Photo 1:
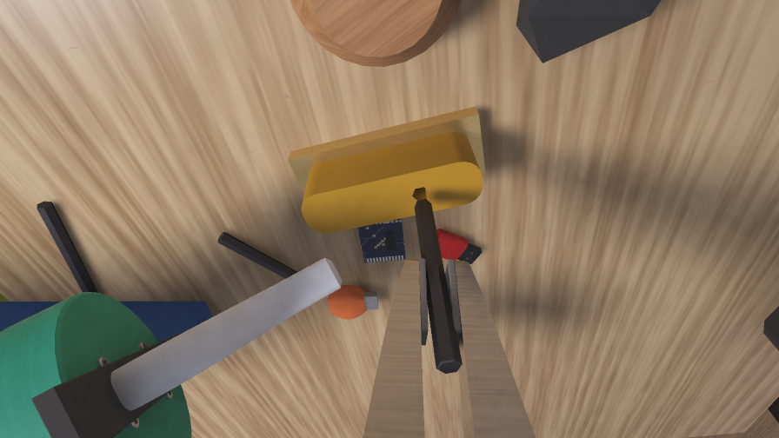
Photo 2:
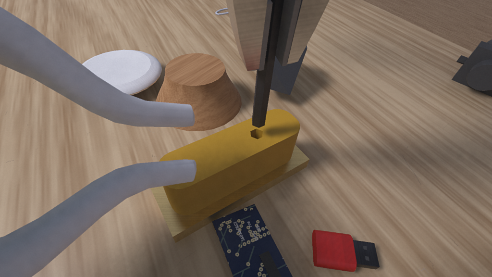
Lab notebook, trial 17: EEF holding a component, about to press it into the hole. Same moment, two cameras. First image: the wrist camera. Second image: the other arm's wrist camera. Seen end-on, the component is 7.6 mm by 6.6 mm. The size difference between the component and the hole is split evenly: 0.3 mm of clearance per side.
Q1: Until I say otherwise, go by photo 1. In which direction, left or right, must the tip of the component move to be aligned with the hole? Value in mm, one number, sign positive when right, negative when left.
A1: 0
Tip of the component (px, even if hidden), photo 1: (422, 204)
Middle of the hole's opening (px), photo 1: (421, 194)
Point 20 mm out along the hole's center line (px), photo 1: (425, 222)
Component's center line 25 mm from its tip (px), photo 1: (429, 243)
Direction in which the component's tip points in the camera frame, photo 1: [-0.03, -0.63, 0.77]
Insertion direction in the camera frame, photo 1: [-0.03, -0.63, 0.77]
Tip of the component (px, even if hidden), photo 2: (258, 123)
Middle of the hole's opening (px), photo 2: (256, 133)
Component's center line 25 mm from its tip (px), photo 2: (263, 84)
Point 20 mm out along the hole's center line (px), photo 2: (260, 106)
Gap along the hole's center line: 8 mm
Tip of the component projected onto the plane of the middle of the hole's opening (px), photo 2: (256, 133)
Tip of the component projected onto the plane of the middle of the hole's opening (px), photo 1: (421, 194)
